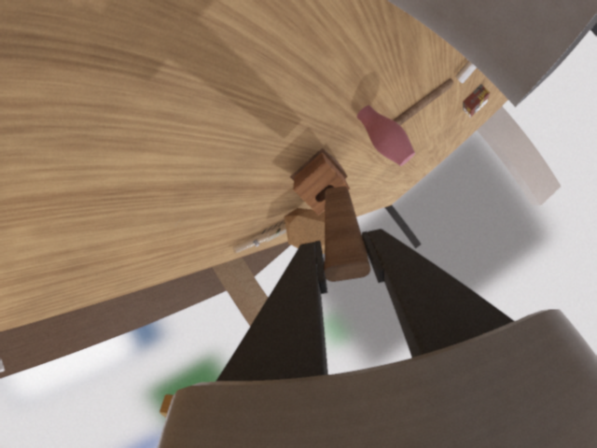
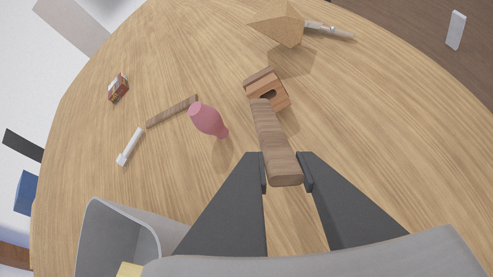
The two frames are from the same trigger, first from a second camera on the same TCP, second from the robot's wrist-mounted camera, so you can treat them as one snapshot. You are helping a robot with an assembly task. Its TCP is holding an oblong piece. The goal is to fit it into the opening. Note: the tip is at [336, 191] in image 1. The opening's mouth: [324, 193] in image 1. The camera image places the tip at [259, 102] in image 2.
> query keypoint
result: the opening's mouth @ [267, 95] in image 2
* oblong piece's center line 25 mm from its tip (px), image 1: [338, 204]
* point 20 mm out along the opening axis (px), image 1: [327, 204]
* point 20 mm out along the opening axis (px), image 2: [270, 102]
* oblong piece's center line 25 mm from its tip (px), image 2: [263, 114]
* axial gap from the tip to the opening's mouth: 9.2 mm
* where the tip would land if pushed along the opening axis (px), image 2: [258, 99]
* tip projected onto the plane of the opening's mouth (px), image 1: [335, 187]
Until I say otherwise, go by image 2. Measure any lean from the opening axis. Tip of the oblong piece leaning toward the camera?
Yes
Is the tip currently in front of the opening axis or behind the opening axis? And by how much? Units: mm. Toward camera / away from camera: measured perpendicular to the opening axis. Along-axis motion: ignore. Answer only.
0.6 mm behind
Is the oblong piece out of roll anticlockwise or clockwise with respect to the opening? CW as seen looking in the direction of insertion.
clockwise
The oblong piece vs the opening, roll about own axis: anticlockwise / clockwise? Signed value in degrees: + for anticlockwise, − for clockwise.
-31
